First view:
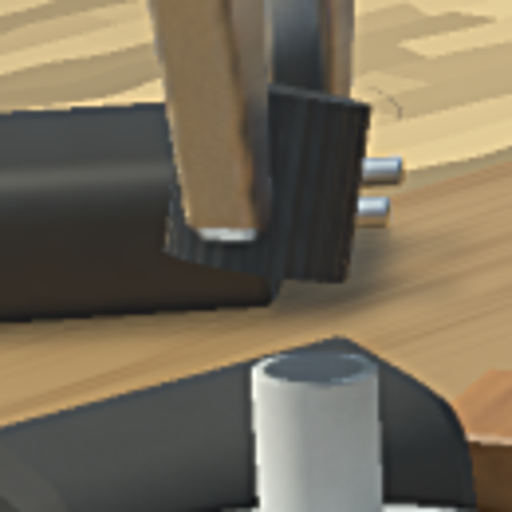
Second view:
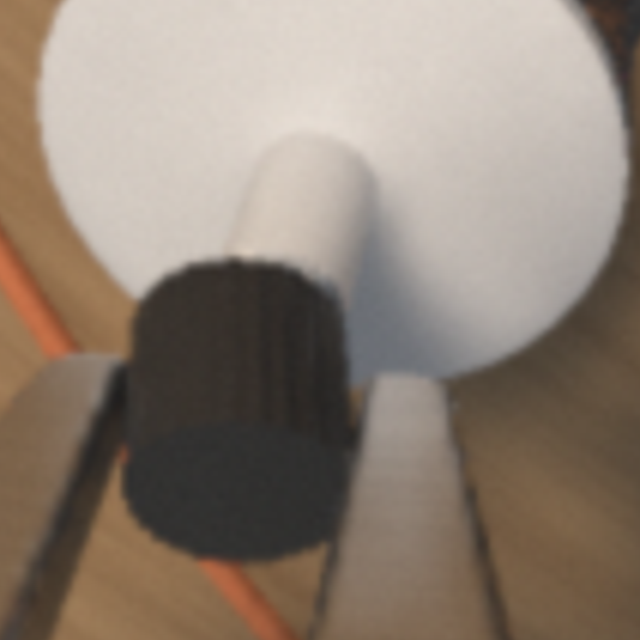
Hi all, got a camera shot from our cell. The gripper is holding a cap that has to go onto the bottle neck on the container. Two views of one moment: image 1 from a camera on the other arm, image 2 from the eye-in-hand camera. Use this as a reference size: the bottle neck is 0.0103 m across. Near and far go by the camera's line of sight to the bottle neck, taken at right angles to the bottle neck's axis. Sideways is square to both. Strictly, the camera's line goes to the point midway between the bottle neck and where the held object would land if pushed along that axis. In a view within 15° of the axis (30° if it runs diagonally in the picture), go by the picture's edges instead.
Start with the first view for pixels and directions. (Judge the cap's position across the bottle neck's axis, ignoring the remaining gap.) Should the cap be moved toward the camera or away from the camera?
toward the camera
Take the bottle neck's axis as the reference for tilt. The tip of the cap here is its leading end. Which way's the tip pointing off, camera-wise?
Toward the camera.
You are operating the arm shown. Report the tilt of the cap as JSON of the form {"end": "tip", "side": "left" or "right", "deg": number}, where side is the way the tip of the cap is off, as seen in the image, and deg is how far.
{"end": "tip", "side": "left", "deg": 11}
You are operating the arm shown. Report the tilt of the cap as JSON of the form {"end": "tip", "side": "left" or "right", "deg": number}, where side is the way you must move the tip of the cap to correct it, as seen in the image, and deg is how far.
{"end": "tip", "side": "right", "deg": 11}
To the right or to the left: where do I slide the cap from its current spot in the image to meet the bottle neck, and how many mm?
To the right, 4.2 mm
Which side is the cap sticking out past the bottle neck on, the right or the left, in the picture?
left
